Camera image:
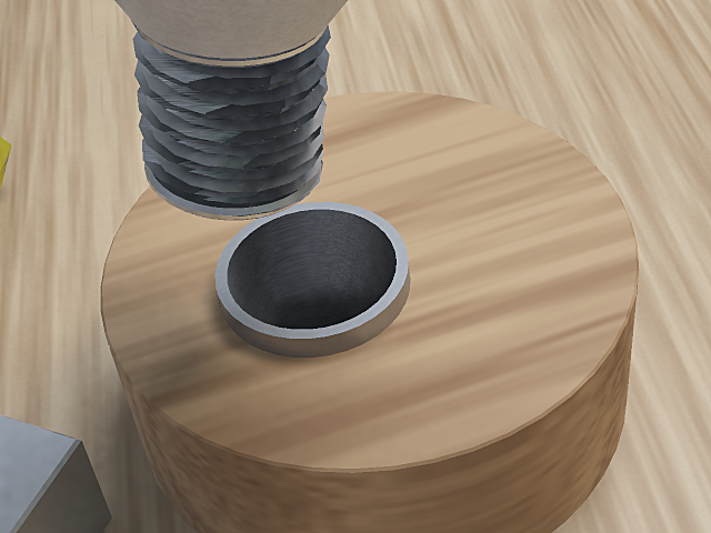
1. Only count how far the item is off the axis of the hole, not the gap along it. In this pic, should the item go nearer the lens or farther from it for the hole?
Farther
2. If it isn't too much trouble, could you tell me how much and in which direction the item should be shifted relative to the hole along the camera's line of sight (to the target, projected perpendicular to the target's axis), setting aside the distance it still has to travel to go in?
6.1 mm away from the camera
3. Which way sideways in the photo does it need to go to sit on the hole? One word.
right
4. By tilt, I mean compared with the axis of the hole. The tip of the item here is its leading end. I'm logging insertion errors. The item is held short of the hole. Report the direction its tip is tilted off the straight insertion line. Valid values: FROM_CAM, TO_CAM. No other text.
TO_CAM
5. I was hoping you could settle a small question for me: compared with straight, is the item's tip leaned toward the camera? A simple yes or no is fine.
Yes
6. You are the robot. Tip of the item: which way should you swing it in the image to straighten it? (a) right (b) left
a
